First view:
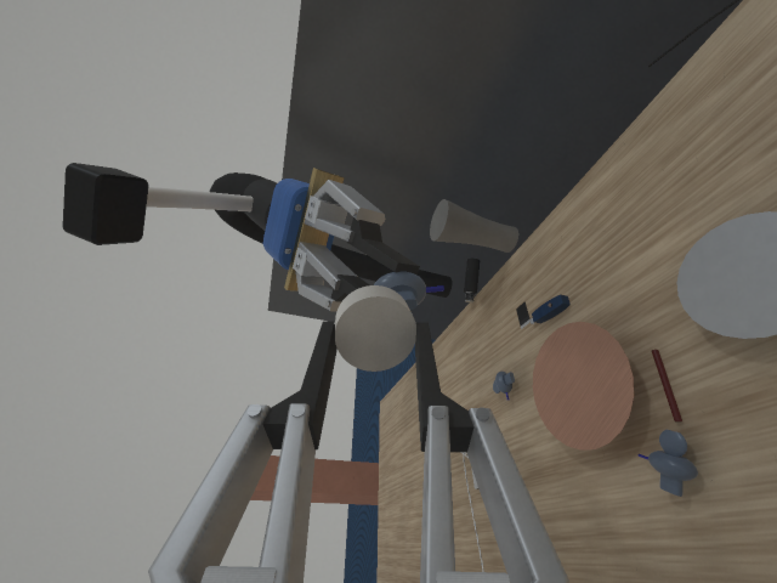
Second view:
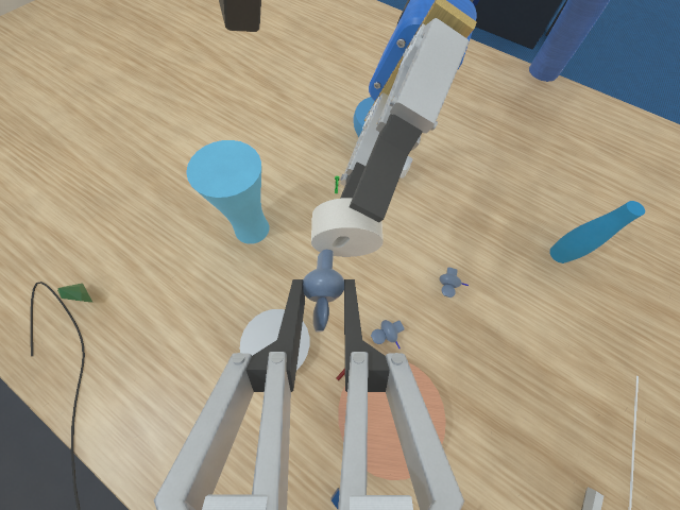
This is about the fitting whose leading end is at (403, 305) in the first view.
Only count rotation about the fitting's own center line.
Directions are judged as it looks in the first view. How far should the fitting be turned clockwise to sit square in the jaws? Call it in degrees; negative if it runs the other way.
22
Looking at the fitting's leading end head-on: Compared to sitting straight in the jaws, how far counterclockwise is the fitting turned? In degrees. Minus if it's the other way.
22
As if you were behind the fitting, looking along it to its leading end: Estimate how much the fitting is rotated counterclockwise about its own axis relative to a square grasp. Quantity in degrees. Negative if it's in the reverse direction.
-22
